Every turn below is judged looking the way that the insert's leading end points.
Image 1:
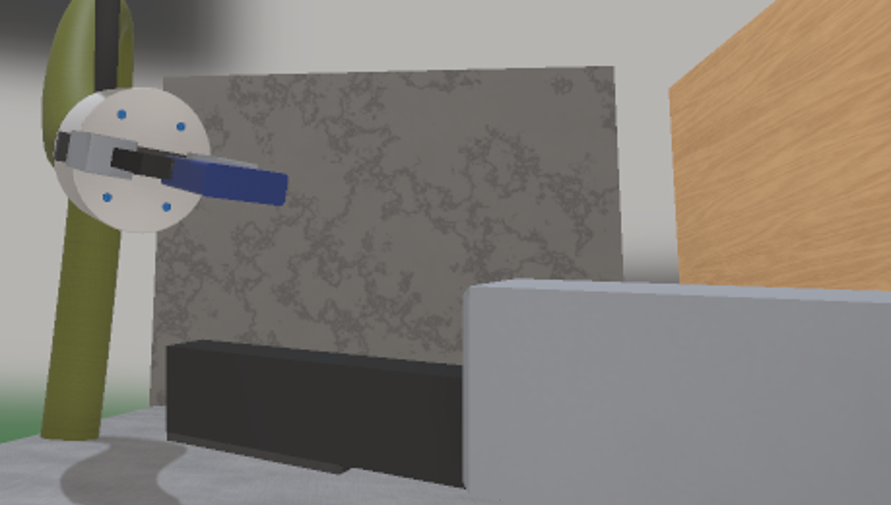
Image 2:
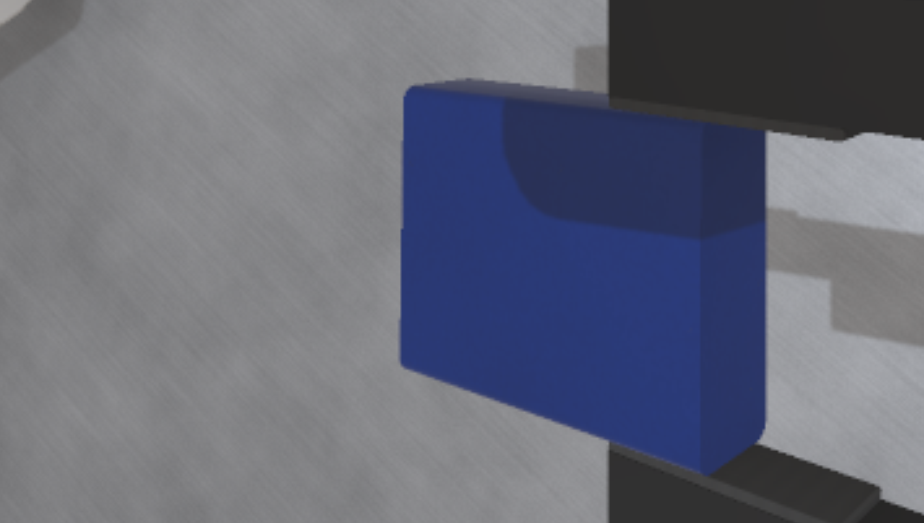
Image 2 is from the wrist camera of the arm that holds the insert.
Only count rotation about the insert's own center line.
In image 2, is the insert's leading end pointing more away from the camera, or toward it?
away
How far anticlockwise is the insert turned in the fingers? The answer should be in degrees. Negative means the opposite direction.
-2
